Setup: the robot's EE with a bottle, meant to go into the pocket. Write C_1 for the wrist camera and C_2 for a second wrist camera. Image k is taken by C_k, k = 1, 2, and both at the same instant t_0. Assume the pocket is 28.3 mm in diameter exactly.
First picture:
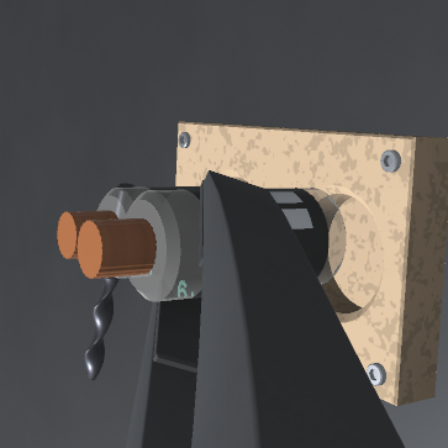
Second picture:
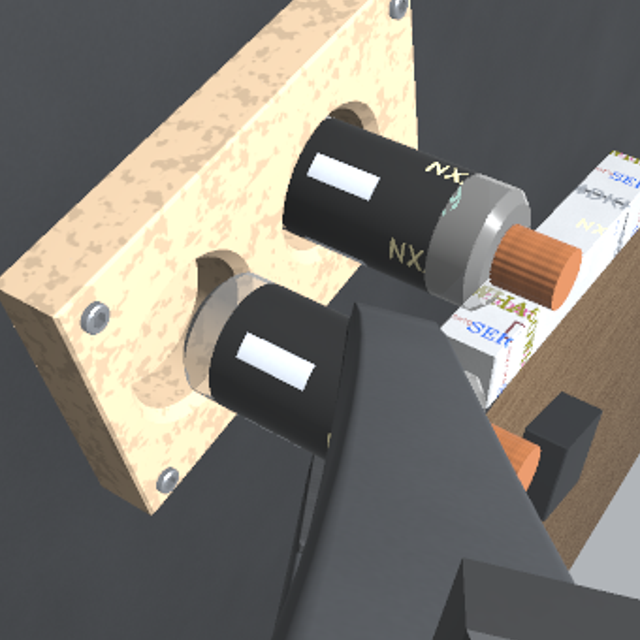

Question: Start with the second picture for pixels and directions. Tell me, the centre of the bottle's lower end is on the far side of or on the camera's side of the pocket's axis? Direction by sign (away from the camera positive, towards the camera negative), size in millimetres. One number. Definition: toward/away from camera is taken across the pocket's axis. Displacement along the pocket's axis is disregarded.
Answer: 5

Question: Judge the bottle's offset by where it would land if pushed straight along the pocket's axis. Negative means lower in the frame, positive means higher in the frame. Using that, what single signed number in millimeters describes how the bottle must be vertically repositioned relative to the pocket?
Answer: -3 mm

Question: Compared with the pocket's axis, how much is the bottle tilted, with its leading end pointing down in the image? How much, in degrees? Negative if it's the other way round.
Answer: 0

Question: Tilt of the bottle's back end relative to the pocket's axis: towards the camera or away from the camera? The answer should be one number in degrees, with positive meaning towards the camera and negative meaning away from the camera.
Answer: 0

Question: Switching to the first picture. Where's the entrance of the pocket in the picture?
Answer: (333, 253)

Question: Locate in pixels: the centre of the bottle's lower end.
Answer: (318, 235)

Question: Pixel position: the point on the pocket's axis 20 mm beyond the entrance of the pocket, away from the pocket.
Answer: (265, 258)

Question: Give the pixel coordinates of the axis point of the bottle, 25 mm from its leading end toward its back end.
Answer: (233, 240)

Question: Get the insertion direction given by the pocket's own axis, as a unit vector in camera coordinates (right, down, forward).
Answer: [0.83, 0.00, 0.56]

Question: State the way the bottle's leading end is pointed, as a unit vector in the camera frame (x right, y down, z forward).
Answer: [0.83, 0.00, 0.56]

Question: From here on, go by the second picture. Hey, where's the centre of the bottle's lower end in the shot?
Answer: (218, 329)

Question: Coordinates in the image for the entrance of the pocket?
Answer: (195, 337)

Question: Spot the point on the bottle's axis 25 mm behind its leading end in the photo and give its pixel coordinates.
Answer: (336, 387)

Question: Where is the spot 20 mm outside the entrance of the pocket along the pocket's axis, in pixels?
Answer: (290, 385)

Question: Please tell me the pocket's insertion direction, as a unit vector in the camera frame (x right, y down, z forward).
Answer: [-0.83, -0.40, 0.38]

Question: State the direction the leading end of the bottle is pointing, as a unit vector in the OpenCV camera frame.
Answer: [-0.83, -0.40, 0.38]

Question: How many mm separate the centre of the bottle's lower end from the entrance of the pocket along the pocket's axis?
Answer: 0 mm

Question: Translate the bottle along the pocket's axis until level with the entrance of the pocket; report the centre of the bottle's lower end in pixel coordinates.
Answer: (218, 329)

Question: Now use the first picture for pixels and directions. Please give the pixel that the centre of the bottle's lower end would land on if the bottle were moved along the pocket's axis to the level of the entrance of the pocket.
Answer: (318, 235)

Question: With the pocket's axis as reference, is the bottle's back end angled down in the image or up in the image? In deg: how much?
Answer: 0°

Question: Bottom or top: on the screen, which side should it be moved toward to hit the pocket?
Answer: bottom

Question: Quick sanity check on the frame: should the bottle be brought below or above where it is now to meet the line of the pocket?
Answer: Below
